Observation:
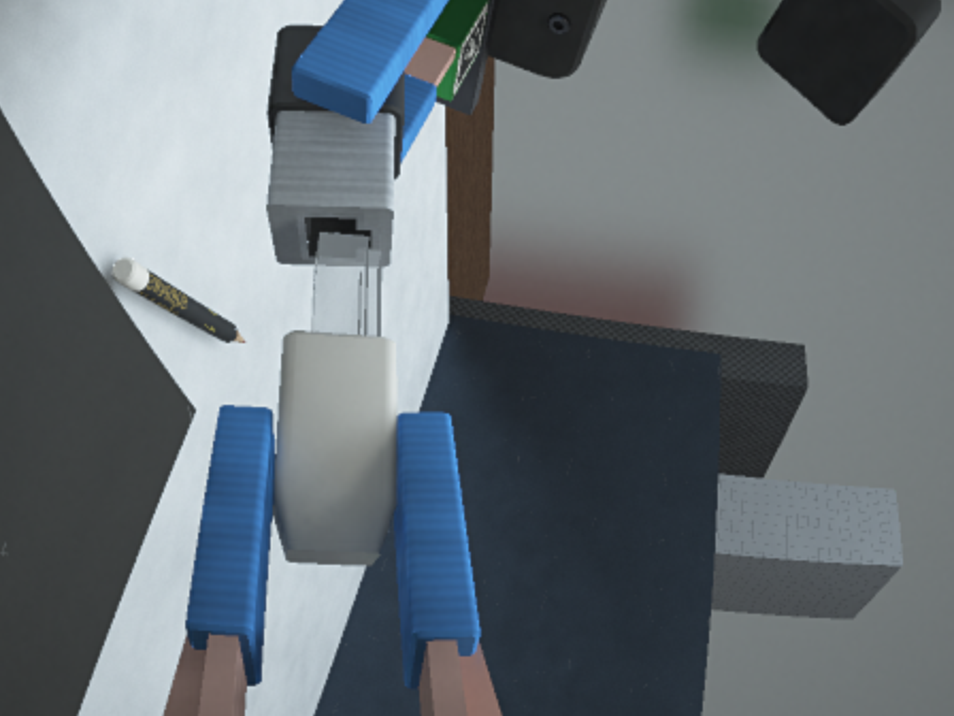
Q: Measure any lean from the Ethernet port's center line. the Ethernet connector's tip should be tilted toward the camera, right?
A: yes
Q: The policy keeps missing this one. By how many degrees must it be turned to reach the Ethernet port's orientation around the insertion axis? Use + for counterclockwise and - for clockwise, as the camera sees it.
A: 6°
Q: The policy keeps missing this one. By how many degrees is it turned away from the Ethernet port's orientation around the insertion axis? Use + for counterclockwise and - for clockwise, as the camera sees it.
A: -6°
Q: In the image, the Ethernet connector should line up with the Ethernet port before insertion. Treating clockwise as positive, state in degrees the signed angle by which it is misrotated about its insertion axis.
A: +6°
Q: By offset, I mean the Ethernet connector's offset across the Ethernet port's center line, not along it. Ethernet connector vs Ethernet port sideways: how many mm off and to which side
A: 1 mm, right
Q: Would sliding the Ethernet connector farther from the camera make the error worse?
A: No
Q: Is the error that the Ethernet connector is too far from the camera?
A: No
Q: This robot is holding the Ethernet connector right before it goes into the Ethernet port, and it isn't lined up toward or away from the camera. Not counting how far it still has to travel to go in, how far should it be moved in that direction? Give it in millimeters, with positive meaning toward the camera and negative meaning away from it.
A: -4 mm
